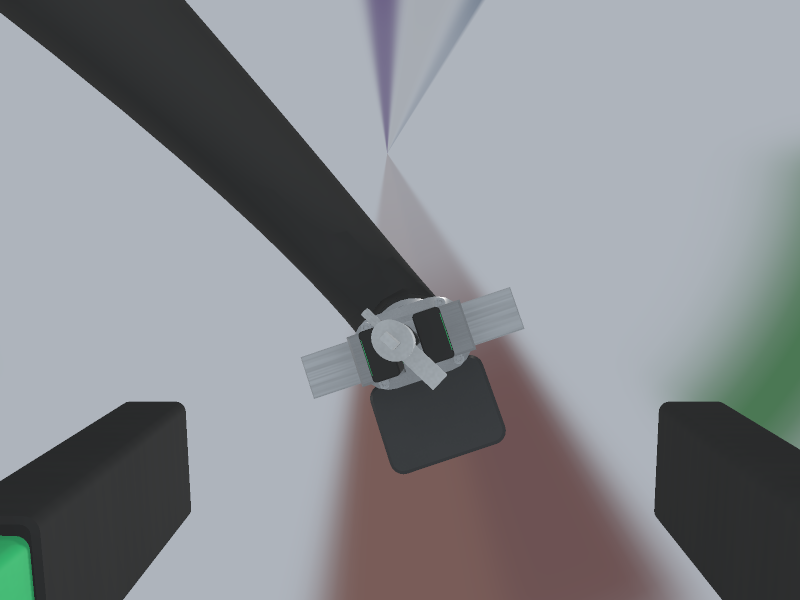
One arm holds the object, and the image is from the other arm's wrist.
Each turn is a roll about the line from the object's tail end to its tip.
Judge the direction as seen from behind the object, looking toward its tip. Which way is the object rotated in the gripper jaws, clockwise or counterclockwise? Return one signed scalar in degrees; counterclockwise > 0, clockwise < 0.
-28
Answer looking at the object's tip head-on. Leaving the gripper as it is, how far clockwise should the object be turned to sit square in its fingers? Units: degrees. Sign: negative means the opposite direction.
28
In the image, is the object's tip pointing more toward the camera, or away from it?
Toward
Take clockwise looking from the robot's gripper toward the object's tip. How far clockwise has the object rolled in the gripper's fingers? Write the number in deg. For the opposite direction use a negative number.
28
